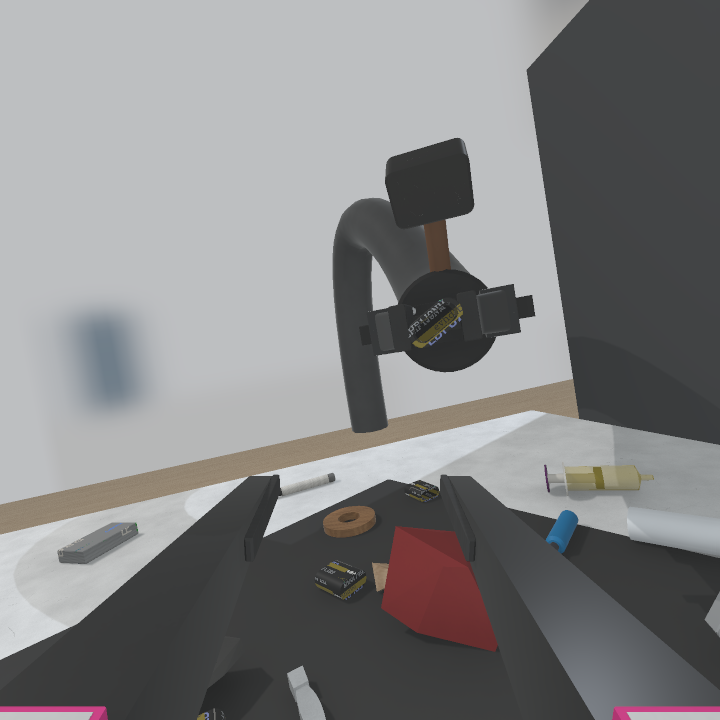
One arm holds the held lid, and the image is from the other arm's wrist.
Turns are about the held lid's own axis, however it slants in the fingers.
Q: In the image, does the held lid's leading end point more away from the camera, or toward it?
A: Toward
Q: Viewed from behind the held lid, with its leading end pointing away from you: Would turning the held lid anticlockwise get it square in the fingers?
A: Yes
